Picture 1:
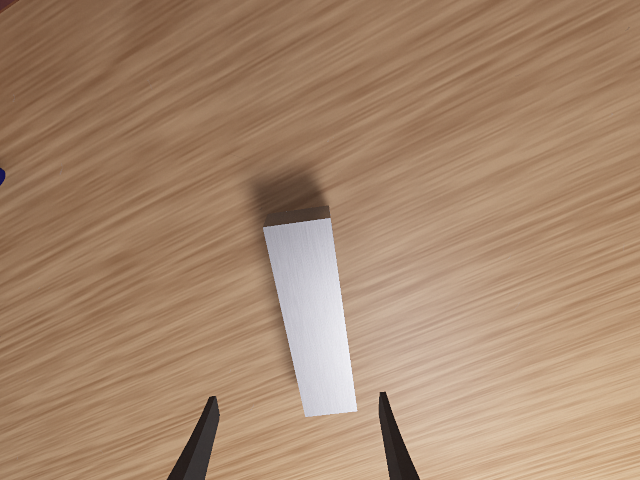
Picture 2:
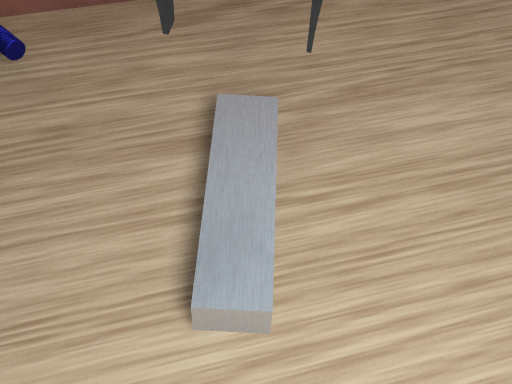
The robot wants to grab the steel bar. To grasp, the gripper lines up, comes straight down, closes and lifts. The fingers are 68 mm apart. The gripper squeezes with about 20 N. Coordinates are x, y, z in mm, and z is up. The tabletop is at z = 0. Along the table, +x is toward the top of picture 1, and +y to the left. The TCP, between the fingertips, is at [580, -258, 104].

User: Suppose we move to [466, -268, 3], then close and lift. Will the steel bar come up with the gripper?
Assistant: No

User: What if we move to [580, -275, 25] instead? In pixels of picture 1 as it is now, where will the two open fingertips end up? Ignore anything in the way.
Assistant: [276, 300] and [384, 297]

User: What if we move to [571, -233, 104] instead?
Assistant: [161, 420] and [318, 416]

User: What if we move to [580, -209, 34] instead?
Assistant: [165, 309] and [278, 306]
